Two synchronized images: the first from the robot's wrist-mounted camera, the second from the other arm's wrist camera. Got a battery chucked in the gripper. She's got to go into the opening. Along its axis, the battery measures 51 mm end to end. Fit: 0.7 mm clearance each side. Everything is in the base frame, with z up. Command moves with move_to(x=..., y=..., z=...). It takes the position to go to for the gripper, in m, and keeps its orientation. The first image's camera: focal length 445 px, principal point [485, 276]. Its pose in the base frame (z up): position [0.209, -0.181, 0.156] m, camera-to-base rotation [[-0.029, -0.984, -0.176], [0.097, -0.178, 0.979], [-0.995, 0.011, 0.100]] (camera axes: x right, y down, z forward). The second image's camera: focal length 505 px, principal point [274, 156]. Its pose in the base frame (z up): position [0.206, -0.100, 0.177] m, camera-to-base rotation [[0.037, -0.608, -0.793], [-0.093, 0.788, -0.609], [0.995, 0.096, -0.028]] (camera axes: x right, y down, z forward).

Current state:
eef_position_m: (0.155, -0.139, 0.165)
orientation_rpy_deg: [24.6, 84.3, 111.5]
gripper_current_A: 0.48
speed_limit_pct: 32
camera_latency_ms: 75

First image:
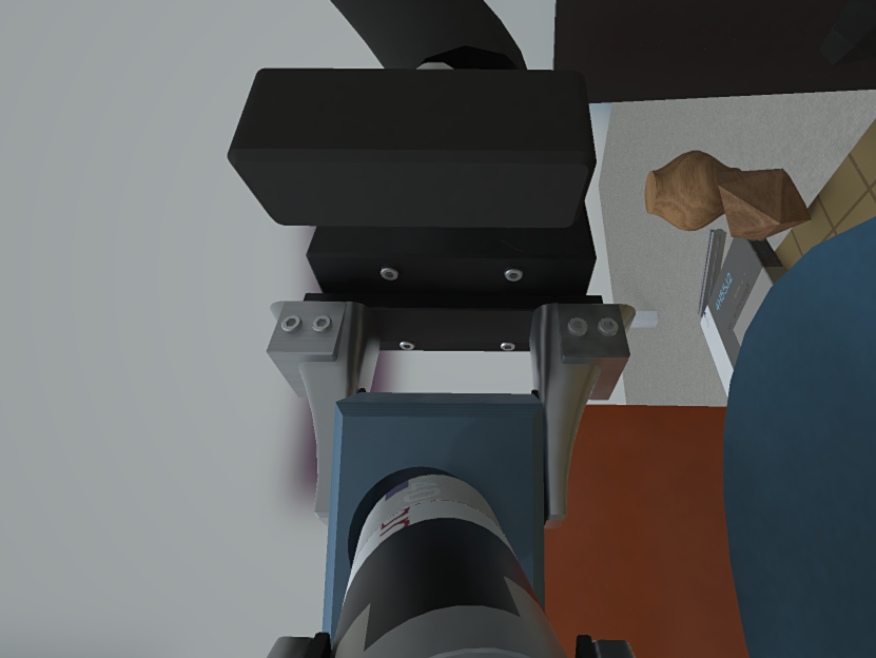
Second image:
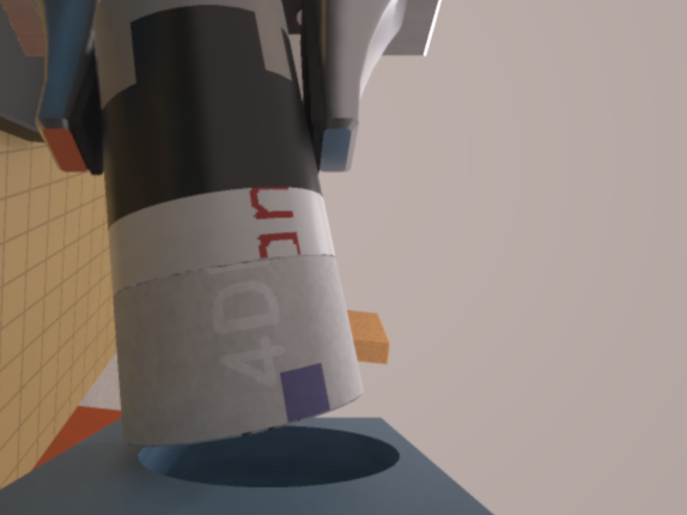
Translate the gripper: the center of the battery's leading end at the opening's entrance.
move_to(x=0.154, y=-0.136, z=0.168)
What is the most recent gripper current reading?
0.48 A
